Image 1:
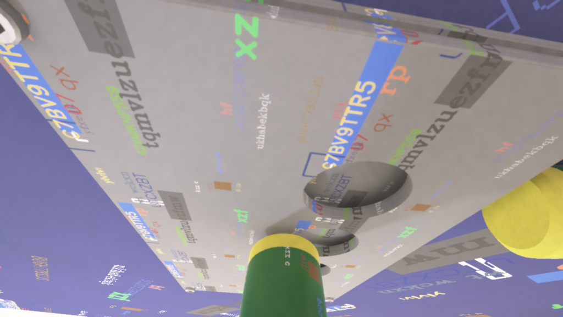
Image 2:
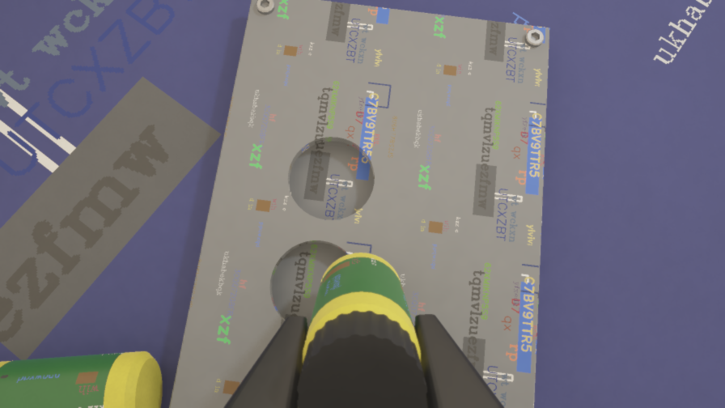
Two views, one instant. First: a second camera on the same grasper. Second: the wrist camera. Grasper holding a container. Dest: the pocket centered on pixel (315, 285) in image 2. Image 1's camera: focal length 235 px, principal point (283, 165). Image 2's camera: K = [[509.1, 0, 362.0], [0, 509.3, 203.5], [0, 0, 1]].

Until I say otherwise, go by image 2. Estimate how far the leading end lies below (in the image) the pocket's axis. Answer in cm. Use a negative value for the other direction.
0.20
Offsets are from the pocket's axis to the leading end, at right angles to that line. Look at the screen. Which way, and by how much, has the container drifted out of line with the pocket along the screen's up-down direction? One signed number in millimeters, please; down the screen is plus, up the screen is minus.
+2.0 mm
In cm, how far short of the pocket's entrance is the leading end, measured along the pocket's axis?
0.50 cm
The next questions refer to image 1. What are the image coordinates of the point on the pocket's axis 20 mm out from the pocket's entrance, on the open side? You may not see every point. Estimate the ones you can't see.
(324, 306)
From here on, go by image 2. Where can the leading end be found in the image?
(360, 291)
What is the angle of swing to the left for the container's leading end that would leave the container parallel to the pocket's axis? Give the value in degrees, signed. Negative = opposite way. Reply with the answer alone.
1
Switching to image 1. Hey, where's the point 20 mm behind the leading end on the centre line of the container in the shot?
(283, 312)
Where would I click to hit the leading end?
(284, 254)
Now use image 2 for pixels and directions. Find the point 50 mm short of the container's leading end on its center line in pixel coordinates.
(361, 369)
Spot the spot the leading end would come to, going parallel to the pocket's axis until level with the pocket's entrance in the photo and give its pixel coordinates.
(360, 292)
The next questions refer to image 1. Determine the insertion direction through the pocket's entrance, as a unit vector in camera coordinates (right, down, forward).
[0.04, -0.77, 0.64]
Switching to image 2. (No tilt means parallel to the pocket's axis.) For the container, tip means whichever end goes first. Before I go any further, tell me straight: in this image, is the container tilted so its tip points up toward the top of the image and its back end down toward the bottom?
Yes
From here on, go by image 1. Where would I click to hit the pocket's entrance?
(320, 244)
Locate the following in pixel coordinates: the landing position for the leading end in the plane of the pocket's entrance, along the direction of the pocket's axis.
(284, 240)
